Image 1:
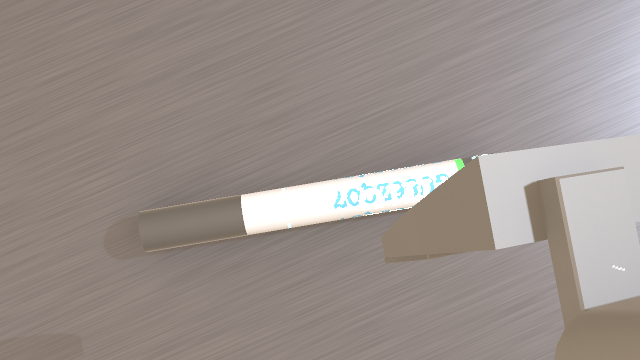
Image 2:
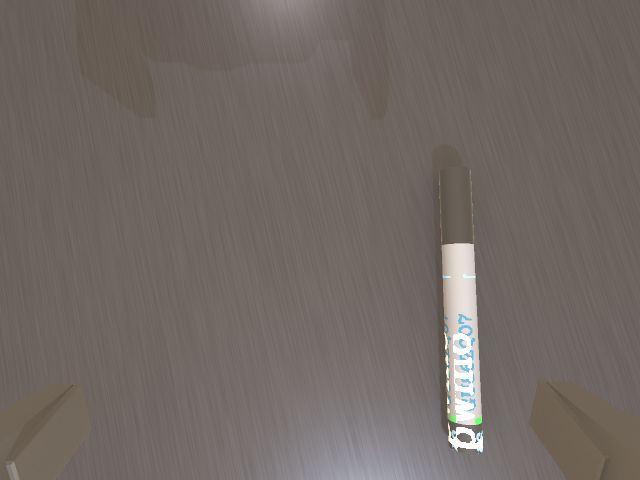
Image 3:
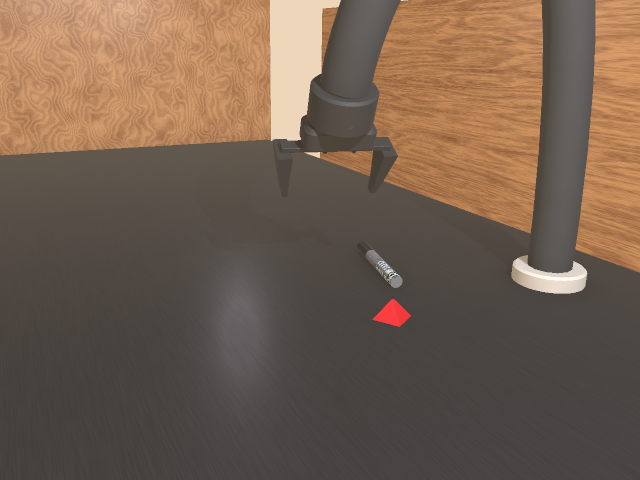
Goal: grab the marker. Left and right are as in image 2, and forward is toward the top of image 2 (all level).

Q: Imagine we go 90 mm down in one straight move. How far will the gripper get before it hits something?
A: All the way
